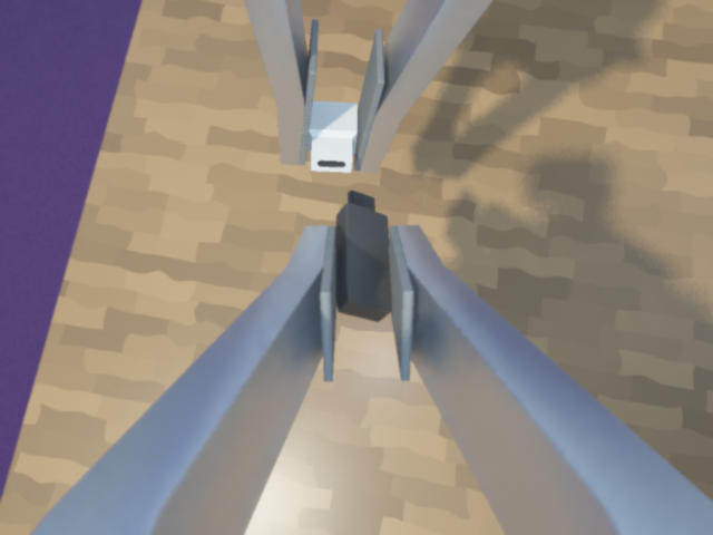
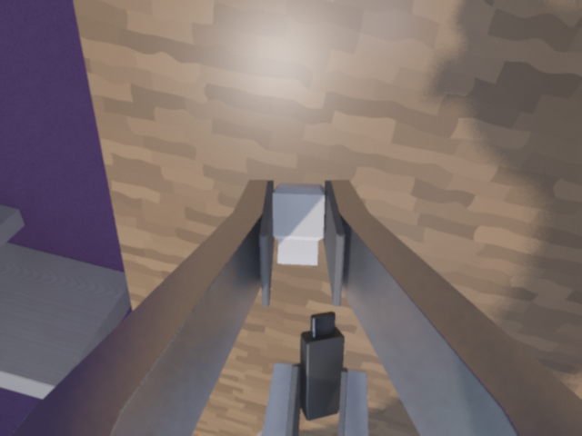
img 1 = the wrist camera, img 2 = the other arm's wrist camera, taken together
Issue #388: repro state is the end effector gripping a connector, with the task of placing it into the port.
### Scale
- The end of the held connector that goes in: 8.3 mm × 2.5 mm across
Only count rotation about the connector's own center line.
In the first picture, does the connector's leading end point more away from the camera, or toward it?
Away
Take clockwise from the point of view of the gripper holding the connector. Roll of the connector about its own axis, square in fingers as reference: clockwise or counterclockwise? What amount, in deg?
28 degrees clockwise
